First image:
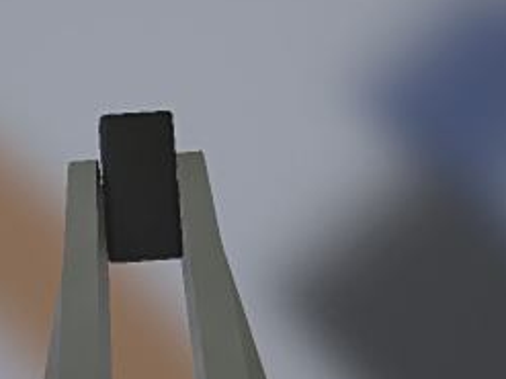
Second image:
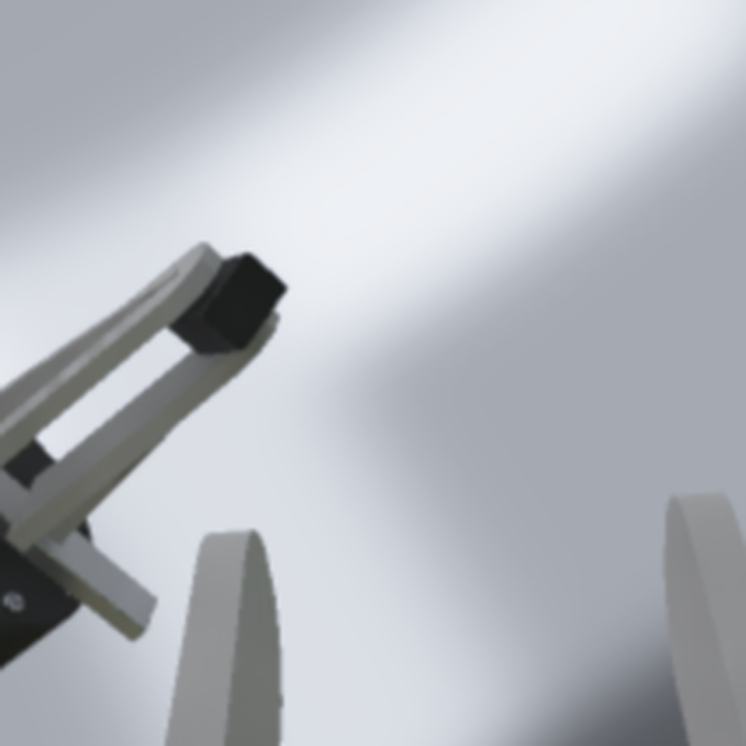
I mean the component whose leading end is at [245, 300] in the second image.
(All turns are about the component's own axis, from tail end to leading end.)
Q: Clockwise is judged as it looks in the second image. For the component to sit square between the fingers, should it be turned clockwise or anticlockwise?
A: clockwise

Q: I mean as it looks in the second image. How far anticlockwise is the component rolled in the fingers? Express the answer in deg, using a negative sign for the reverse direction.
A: 4
